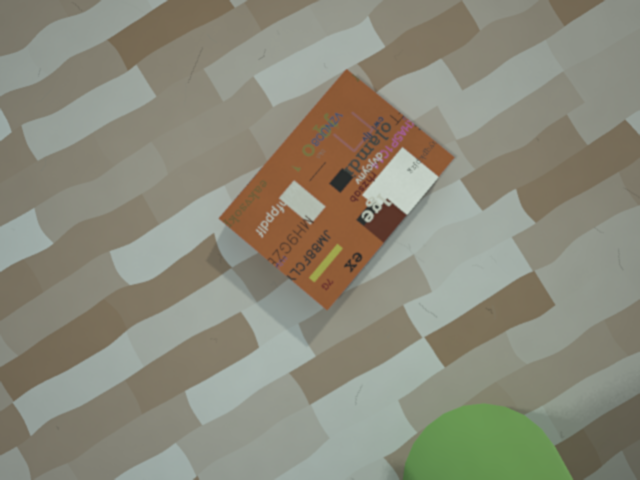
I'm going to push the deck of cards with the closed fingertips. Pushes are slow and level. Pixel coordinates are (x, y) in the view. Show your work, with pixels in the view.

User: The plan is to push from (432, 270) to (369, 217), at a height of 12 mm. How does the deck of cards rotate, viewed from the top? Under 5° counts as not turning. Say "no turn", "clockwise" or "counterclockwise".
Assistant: Center of mass: (336, 191)
The line of the push goes through the center of mass.
That leaves almost no lever to turn it.
Answer: no turn
